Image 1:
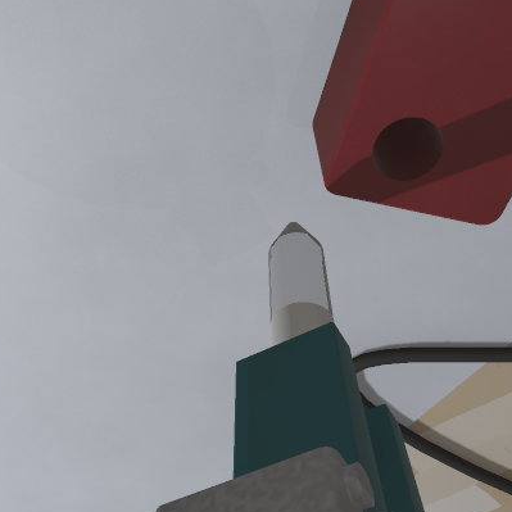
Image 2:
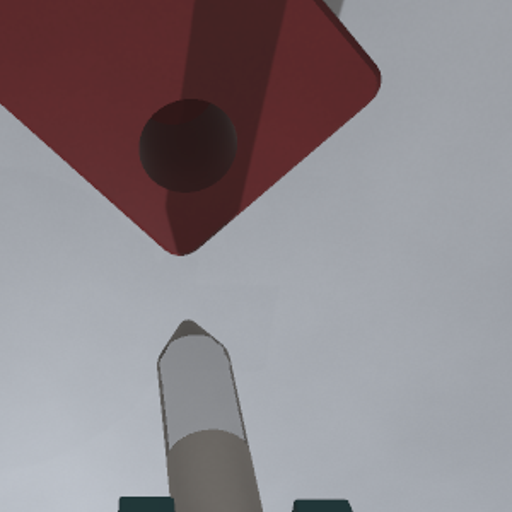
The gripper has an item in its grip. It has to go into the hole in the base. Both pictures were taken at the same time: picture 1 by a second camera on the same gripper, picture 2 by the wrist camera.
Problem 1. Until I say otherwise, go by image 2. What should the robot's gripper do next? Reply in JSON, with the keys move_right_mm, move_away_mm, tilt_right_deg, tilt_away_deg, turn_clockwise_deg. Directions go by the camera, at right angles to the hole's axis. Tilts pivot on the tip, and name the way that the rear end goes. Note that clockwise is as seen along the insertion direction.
{"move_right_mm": 5.5, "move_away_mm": -32.0, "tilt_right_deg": 0, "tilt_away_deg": -1, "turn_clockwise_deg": 0}
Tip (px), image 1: [293, 227]
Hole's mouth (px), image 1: [407, 149]
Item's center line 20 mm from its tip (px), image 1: [297, 277]
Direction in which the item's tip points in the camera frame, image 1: [0.03, -0.59, 0.80]
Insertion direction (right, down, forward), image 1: [0.02, -0.58, 0.81]
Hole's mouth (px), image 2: [187, 147]
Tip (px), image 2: [187, 326]
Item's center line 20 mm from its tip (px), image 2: [198, 394]
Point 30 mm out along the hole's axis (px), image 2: [205, 229]
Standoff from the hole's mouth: 7.1 mm
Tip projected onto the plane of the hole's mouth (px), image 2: [184, 306]
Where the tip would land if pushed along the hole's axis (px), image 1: [291, 212]

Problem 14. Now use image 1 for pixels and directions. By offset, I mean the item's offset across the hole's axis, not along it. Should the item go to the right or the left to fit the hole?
It should go to the right.
